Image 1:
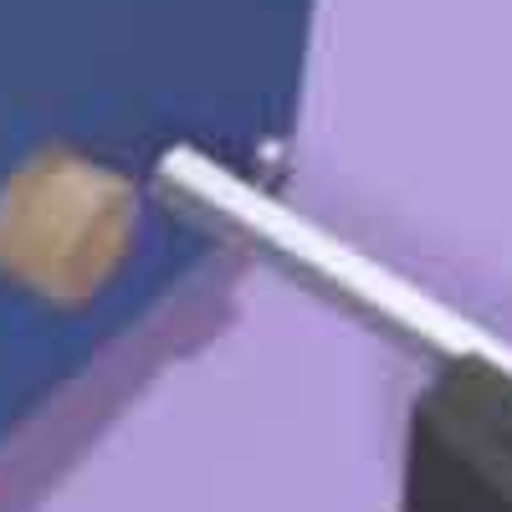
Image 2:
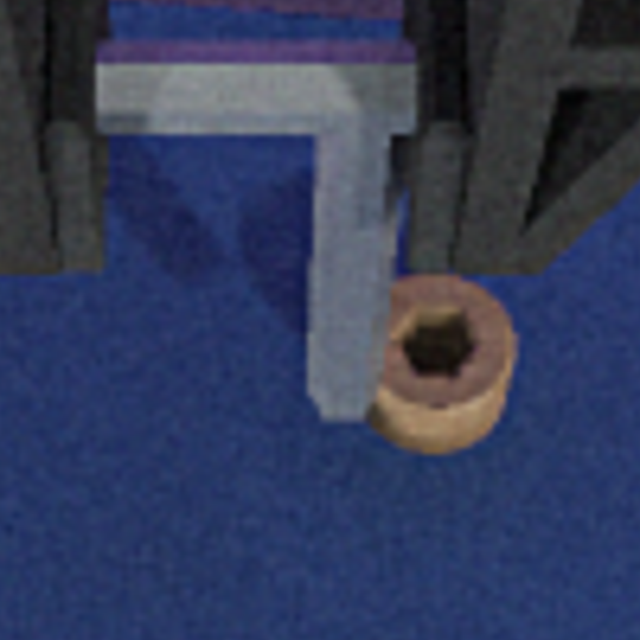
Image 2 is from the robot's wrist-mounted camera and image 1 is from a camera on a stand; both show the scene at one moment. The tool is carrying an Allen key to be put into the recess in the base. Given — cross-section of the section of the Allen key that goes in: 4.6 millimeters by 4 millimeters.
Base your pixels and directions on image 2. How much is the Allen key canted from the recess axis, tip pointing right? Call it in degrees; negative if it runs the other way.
0
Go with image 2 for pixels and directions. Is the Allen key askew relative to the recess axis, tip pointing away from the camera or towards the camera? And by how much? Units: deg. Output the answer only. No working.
0°
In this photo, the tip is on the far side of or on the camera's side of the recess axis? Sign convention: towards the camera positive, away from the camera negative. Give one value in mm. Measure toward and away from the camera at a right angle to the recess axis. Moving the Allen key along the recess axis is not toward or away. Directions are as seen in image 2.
5
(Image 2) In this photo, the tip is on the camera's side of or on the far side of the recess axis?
Camera's side
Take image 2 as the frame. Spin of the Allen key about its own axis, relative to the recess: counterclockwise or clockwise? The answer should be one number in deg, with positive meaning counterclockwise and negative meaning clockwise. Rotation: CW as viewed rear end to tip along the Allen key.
5
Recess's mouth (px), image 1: x=97, y=247
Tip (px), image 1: x=166, y=171
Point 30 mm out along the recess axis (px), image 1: x=432, y=459
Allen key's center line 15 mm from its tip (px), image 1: x=333, y=276
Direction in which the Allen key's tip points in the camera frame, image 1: [-0.73, -0.53, 0.43]
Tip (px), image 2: x=343, y=390
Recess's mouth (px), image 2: x=436, y=340
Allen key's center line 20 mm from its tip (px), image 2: x=354, y=247
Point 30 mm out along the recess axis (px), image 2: x=471, y=108
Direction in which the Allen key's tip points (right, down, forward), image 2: [0.00, 0.49, 0.87]
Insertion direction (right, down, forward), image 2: [0.00, 0.49, 0.87]
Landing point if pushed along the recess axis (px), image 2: x=342, y=399
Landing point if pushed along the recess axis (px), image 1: x=151, y=161
